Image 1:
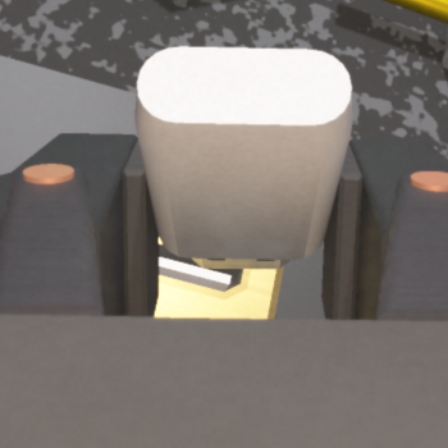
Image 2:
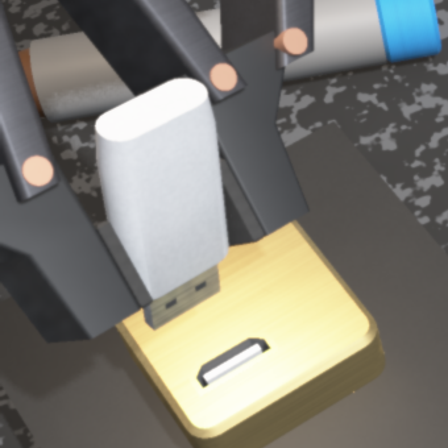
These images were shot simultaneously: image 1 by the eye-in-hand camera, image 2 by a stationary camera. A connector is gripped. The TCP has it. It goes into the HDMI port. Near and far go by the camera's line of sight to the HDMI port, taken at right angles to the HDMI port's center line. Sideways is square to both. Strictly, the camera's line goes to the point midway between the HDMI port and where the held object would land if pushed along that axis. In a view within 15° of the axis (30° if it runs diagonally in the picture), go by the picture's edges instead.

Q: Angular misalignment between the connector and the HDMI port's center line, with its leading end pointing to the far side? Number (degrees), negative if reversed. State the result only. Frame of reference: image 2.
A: -6.4
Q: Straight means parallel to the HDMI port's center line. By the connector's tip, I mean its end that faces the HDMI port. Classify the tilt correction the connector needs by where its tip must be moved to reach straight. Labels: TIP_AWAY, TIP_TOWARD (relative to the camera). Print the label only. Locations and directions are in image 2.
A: TIP_AWAY
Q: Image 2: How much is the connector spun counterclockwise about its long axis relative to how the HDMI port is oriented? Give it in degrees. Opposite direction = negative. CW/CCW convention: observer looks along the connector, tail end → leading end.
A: 10.4
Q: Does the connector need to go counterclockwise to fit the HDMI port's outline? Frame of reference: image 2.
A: No
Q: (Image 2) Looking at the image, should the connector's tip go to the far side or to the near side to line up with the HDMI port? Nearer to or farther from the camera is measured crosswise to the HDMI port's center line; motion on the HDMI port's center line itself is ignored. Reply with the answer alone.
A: near side
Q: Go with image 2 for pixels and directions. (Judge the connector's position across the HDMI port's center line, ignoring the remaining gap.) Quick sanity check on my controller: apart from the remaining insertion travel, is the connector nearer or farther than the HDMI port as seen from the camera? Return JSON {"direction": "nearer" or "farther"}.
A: {"direction": "farther"}
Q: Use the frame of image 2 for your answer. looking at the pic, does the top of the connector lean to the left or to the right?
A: right
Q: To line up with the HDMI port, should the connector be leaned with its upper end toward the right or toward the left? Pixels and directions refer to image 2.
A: Its upper end should be leaned toward the left.
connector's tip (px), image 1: (241, 252)
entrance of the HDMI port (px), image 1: (194, 268)
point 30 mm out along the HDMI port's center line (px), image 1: (236, 182)
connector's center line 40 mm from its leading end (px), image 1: (244, 107)
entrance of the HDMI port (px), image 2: (231, 359)
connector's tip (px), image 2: (180, 305)
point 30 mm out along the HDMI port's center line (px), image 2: (193, 266)
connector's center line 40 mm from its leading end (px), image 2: (155, 129)
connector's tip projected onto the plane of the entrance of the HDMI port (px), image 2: (203, 358)
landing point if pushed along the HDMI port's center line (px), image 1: (215, 296)
